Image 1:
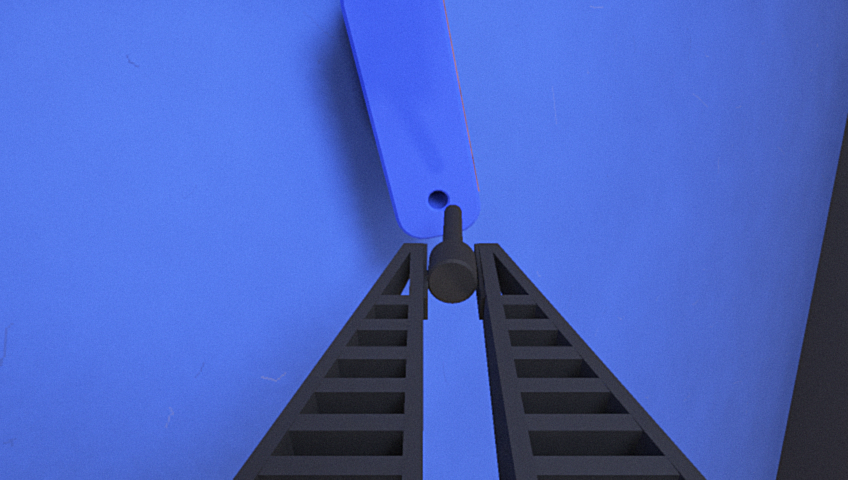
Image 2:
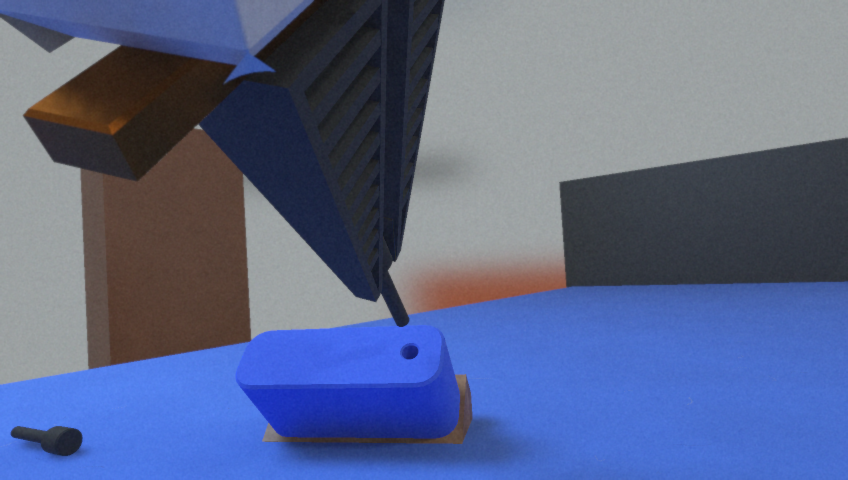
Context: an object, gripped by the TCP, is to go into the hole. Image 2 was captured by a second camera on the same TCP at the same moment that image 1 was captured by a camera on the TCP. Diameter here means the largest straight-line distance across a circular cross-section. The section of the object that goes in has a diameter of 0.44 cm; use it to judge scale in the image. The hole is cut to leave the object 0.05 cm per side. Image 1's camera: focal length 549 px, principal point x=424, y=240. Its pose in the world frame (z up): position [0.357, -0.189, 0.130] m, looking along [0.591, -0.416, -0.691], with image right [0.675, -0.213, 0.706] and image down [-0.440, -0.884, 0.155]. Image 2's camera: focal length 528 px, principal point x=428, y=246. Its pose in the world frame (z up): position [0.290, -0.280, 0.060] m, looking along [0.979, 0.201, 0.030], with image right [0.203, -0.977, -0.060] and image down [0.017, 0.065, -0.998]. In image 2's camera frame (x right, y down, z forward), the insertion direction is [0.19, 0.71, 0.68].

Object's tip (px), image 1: x=453, y=212
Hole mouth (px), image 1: x=438, y=200
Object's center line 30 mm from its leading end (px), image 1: x=452, y=268
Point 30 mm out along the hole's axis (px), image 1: x=443, y=251
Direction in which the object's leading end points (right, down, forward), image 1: [0.05, -0.40, 0.92]
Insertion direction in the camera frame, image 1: [-0.02, -0.42, 0.91]
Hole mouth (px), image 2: x=409, y=351
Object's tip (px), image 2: x=402, y=320
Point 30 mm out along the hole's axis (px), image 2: x=386, y=286
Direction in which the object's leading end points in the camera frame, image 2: [0.23, 0.67, 0.71]
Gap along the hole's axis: 10.9 mm
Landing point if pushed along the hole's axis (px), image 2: x=410, y=342
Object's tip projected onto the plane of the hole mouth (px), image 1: x=450, y=196

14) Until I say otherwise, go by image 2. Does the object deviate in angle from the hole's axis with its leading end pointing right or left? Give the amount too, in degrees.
Right, 3°

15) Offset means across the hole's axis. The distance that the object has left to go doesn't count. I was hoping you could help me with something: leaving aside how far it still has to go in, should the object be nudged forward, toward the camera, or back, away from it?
forward

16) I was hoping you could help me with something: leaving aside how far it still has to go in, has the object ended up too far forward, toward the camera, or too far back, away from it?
back

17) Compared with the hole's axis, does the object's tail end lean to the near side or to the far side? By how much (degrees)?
Near side, 2°
